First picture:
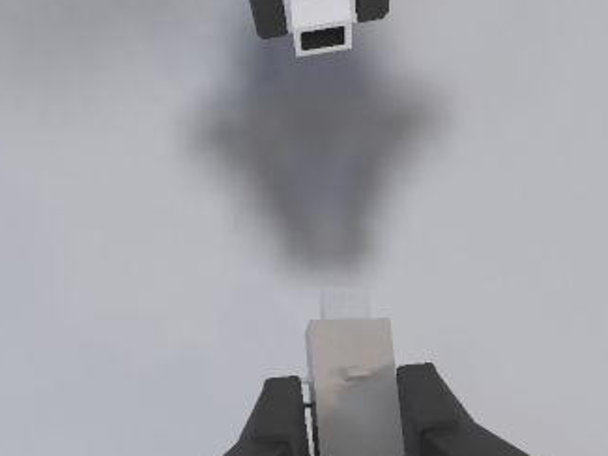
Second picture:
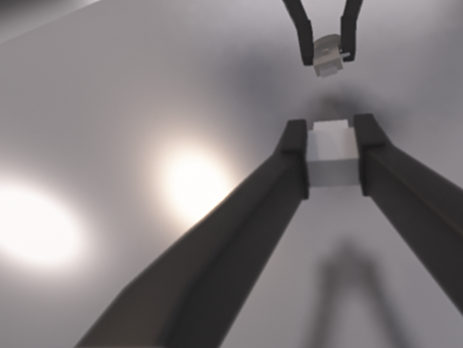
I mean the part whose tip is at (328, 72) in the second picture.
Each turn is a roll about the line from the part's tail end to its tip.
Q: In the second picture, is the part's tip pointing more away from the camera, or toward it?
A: Toward

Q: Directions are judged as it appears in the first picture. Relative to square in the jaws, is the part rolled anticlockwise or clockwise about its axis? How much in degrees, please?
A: Clockwise, 13 degrees

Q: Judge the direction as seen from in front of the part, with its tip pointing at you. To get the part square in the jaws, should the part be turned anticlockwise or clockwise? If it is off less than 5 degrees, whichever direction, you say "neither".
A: Clockwise
